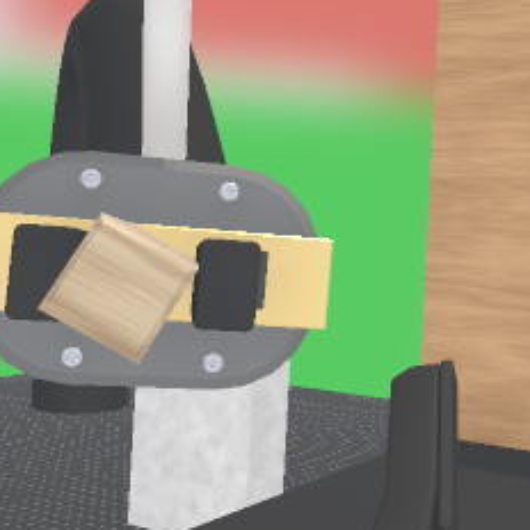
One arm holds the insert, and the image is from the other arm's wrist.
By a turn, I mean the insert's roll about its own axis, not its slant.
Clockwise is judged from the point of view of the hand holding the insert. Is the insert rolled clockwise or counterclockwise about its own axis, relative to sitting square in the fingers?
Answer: counterclockwise
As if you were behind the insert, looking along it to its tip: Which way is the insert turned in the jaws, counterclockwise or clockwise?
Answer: counterclockwise
